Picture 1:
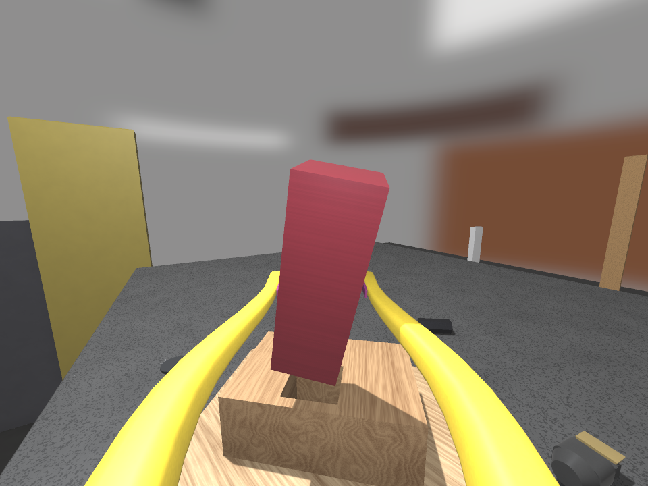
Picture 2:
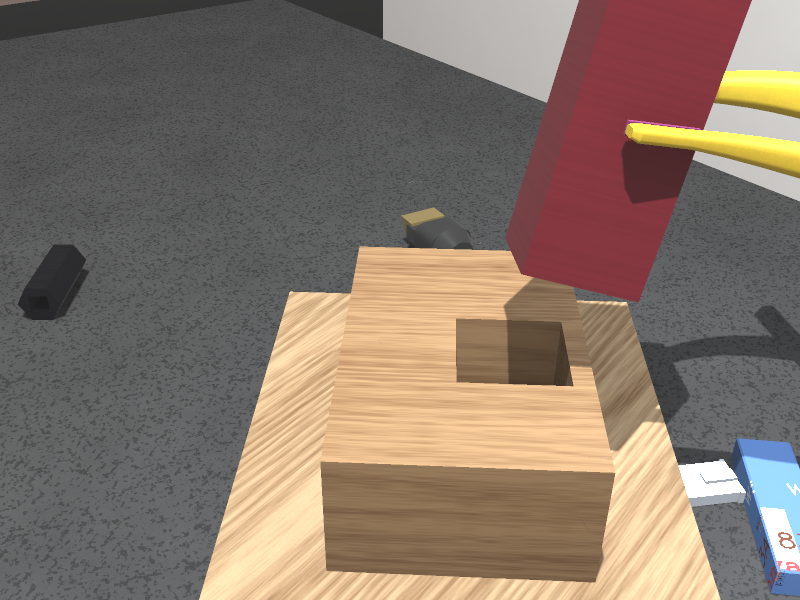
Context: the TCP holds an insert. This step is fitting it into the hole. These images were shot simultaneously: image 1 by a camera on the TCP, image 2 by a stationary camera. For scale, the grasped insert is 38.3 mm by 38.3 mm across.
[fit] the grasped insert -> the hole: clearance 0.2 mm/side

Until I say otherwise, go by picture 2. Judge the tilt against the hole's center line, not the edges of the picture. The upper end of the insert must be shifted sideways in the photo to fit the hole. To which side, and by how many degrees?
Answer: Left, 12°
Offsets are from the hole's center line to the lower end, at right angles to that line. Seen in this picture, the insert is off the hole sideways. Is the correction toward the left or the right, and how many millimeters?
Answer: Toward the left, 16.0 mm
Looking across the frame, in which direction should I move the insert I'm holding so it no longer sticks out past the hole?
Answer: To the left.
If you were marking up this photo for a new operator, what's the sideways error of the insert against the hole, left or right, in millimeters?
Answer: Right, 16.0 mm
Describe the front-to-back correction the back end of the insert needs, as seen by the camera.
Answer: Leaning toward the camera
